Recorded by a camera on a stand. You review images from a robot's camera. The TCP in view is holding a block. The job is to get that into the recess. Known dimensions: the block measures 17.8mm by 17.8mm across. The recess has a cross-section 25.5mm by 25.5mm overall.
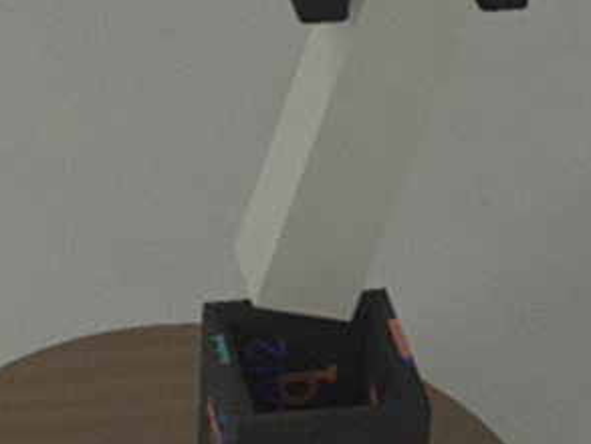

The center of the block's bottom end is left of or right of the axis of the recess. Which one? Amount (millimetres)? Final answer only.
4.6 mm left
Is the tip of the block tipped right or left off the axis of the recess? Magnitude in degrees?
15° left
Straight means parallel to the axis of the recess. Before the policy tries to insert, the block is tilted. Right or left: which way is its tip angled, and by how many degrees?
Left, 15 degrees
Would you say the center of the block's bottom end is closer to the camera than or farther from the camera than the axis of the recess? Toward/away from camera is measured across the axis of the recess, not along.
Farther
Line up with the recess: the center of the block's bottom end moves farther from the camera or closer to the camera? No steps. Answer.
Closer
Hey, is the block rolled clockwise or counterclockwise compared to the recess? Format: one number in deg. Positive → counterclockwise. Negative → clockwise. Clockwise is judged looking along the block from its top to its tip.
0
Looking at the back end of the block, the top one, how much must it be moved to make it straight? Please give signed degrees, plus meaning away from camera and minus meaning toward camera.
-5°
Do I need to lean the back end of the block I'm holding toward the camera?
Yes.
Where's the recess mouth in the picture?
(314, 353)
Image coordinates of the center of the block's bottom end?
(291, 284)
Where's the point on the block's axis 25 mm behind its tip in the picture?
(335, 165)
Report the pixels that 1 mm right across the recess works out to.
5.9
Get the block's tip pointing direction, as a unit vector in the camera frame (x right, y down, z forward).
[-0.26, 0.86, 0.44]
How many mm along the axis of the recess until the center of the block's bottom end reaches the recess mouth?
3.8 mm
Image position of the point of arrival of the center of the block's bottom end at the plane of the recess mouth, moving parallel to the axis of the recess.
(290, 301)
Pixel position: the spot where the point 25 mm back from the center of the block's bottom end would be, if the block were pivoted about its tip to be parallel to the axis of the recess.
(297, 166)
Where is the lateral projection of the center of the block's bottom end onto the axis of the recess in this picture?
(315, 335)
